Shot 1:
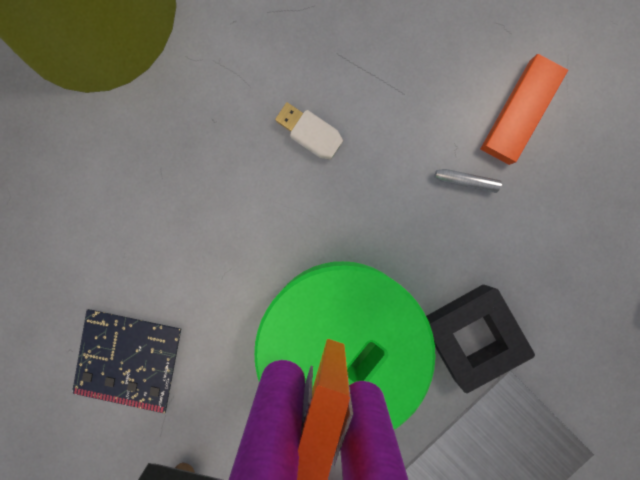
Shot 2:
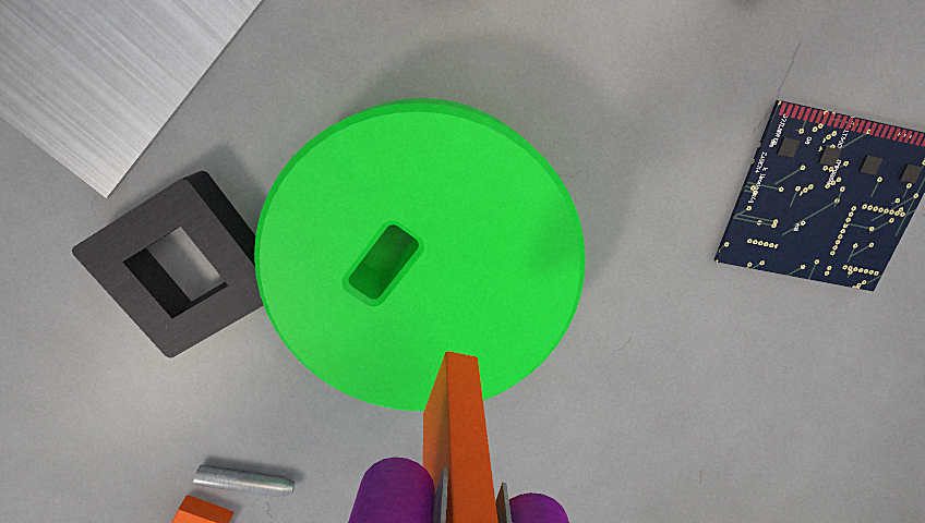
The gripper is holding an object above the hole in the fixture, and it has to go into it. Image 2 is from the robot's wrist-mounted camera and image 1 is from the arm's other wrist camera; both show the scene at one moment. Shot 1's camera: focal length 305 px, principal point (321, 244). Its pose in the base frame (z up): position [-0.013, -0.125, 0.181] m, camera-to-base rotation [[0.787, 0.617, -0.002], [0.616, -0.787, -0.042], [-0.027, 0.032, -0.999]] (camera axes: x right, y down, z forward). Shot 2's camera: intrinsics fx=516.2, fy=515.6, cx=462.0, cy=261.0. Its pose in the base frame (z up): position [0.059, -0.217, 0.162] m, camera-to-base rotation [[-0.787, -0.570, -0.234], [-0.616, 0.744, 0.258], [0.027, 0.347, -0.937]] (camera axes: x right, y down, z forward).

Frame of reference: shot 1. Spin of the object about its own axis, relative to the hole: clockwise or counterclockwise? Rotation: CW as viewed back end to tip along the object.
counterclockwise
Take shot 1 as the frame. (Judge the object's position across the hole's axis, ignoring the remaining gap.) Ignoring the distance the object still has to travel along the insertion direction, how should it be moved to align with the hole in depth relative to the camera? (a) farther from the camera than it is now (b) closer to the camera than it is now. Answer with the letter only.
a
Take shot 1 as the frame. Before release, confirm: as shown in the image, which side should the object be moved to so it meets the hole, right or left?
Right
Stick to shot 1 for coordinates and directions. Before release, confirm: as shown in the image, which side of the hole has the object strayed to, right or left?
Left
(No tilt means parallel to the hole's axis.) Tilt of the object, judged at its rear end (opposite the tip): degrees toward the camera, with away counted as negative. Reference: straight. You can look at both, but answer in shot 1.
10°
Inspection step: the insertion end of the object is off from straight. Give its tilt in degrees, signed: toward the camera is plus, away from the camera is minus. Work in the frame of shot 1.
-10°
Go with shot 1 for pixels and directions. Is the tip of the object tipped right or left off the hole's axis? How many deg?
0°
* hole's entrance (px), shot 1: (365, 364)
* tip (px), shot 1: (328, 366)
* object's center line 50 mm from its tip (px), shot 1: (321, 423)
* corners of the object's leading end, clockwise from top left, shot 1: (327, 338), (345, 344), (330, 394), (312, 388)
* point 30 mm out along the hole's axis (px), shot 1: (373, 396)
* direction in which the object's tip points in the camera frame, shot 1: [0.06, 0.14, 0.99]
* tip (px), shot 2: (449, 386)
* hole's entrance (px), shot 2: (382, 264)
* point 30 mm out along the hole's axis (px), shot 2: (366, 312)
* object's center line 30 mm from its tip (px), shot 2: (455, 511)
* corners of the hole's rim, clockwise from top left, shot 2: (390, 223), (421, 245), (374, 304), (344, 284)
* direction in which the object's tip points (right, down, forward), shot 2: [-0.06, -0.50, 0.87]
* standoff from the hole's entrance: 37 mm
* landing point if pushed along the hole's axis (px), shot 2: (449, 313)
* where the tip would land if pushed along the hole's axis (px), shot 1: (329, 334)
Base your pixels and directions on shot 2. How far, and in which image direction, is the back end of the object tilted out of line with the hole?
3° to the right
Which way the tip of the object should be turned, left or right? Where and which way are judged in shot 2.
It should be turned to the right.
